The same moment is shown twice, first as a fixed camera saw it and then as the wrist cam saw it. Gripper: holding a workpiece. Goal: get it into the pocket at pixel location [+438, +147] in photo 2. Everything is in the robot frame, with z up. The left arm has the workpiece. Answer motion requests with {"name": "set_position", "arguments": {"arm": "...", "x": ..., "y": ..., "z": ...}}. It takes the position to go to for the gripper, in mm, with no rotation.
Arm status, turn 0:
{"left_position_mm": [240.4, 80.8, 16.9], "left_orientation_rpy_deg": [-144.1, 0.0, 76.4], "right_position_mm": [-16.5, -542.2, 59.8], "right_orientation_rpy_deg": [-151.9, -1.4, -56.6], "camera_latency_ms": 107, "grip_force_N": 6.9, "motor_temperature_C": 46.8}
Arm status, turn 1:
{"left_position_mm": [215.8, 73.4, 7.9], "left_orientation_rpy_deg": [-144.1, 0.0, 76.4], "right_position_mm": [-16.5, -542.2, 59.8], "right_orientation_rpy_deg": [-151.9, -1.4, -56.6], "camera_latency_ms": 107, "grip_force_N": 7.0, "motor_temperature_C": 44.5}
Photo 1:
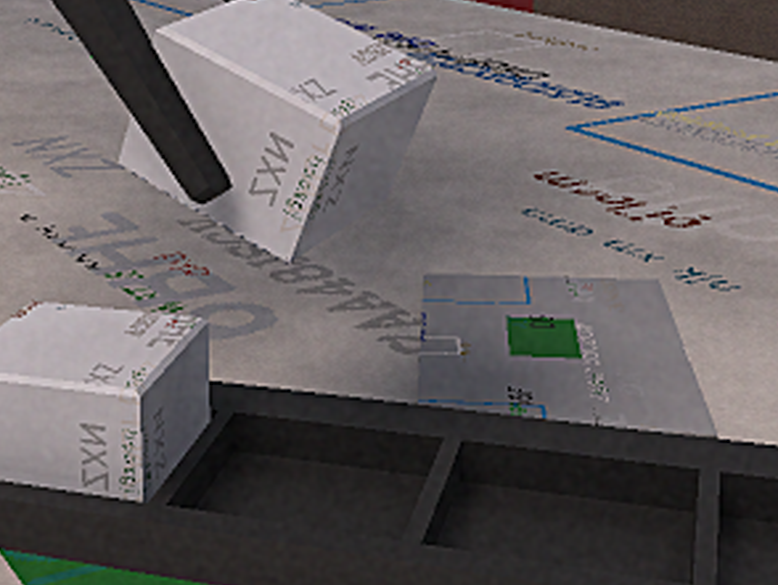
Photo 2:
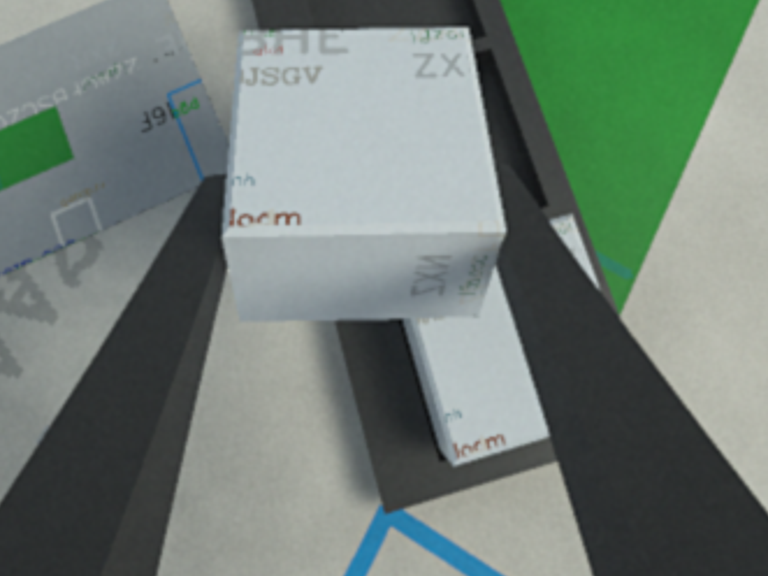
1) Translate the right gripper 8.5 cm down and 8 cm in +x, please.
{"name": "set_position", "arguments": {"arm": "right", "x": 63.5, "y": -542.2, "z": -25.2}}
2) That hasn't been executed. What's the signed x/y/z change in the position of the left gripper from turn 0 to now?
[-24.6, -7.4, -9.0]
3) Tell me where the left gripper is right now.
[215.8, 73.4, 7.9]
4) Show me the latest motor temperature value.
44.5 C
